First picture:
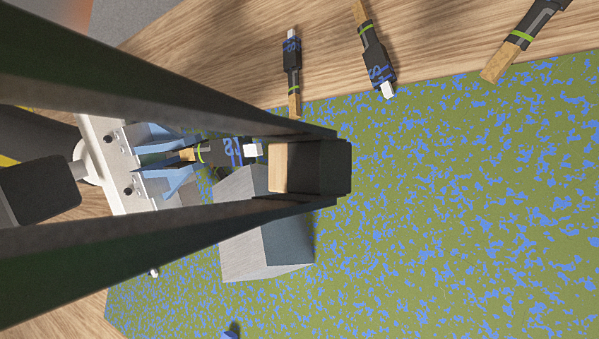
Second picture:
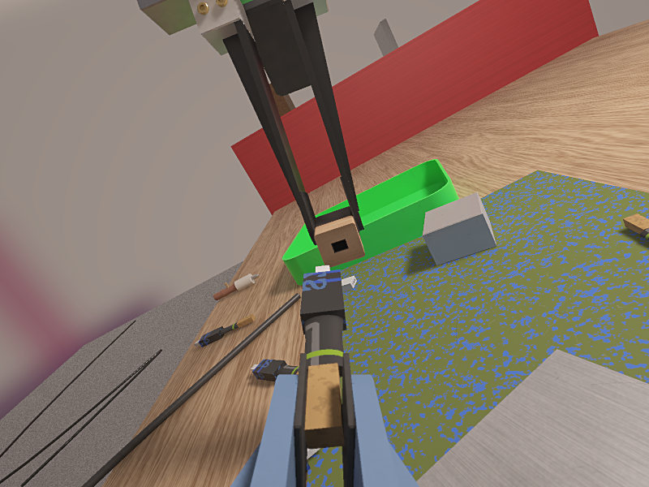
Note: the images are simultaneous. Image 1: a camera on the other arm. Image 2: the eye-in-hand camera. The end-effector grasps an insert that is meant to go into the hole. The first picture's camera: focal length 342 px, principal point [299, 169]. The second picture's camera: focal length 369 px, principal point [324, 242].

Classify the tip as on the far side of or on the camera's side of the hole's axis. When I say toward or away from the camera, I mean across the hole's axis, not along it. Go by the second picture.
far side

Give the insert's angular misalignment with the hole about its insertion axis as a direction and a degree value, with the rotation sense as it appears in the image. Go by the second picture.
clockwise 12 deg

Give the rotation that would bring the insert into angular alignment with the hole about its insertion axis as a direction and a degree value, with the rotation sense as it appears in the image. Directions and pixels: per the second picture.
anticlockwise 12 deg

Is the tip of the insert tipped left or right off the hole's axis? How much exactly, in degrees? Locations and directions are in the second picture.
0 degrees

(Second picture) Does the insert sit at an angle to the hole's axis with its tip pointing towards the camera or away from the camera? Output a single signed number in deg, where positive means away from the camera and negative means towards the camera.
-1

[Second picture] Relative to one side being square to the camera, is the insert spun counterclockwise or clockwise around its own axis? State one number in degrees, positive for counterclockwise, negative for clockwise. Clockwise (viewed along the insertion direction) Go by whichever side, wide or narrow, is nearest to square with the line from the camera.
7
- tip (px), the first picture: [259, 149]
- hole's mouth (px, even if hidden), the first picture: [284, 167]
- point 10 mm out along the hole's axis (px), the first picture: [267, 167]
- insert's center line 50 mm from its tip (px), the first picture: [200, 153]
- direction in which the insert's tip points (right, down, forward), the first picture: [0.67, 0.01, -0.74]
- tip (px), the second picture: [323, 269]
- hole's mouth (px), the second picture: [339, 246]
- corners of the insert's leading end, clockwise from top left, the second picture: [316, 266], [328, 265], [329, 272], [317, 273]
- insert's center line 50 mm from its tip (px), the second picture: [324, 366]
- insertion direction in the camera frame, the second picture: [0.00, -0.36, 0.93]
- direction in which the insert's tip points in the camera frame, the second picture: [-0.01, -0.38, 0.93]
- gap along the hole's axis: 15.6 mm
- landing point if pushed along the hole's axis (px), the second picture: [323, 252]
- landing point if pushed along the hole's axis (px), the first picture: [285, 147]

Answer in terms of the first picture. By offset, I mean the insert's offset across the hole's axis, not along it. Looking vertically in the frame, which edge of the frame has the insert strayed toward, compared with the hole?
The top edge

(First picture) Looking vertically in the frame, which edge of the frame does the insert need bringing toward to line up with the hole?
The bottom edge

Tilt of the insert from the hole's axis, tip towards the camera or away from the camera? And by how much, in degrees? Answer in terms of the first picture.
towards, 1 degree
